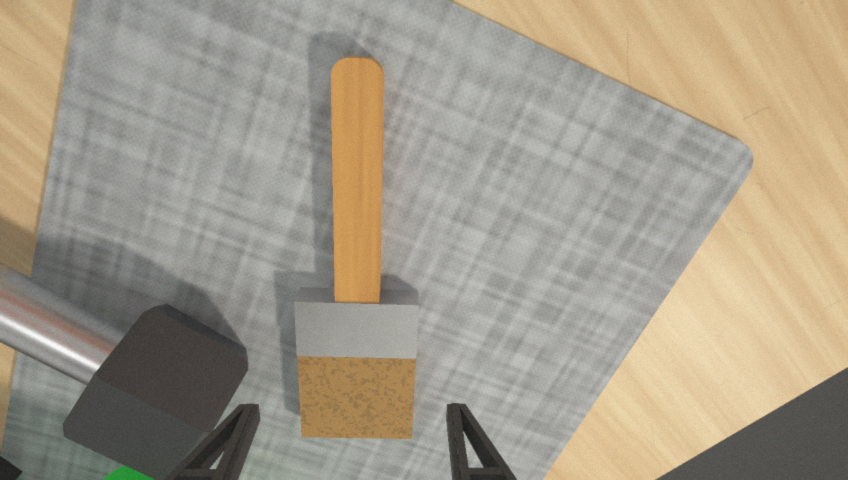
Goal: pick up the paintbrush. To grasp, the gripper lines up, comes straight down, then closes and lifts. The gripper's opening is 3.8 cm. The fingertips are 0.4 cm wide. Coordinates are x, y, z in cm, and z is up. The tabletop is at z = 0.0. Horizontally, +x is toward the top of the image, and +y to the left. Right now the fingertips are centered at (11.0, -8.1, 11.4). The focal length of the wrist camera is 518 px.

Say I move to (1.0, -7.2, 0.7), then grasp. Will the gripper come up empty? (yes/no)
yes
